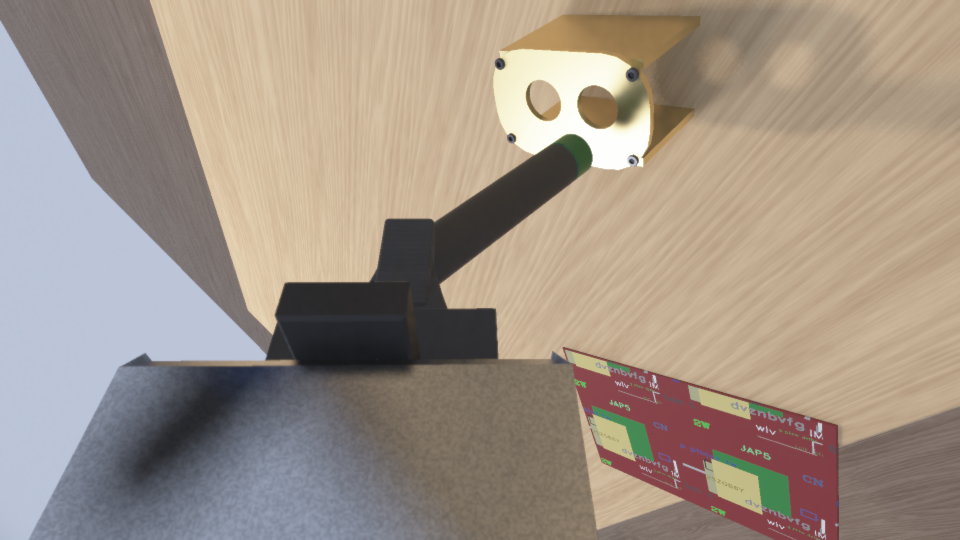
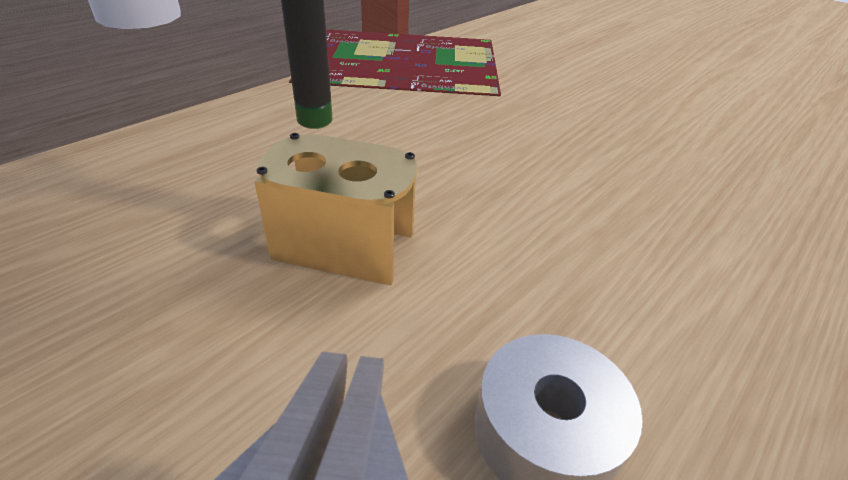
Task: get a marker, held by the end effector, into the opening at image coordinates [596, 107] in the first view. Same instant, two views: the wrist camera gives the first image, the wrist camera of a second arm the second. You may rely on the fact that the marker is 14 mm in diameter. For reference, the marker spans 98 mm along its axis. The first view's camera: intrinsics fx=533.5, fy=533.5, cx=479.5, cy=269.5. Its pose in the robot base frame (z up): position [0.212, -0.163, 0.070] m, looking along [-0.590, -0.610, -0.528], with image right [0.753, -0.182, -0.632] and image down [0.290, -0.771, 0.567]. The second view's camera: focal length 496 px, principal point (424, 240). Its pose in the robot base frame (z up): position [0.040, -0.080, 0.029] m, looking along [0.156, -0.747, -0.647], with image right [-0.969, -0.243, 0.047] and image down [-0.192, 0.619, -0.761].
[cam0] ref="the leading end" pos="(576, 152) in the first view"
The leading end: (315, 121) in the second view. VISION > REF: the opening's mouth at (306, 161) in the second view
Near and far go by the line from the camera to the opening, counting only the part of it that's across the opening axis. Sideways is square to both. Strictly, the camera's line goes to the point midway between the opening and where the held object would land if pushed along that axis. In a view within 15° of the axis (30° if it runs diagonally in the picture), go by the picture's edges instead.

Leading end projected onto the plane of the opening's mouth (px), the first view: (596, 135)
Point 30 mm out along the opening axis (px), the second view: (298, 89)
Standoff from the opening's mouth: 13 mm
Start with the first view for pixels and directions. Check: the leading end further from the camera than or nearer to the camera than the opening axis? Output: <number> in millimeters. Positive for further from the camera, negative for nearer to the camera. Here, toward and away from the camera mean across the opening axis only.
7
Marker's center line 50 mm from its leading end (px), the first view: (474, 225)
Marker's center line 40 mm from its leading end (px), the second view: (304, 17)
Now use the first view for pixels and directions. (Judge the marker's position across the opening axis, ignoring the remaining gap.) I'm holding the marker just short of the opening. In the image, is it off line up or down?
down
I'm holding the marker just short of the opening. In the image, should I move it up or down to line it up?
up
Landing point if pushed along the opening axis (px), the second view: (318, 149)
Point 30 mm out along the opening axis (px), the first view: (544, 148)
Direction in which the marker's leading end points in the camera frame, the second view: [-0.06, 0.73, 0.69]
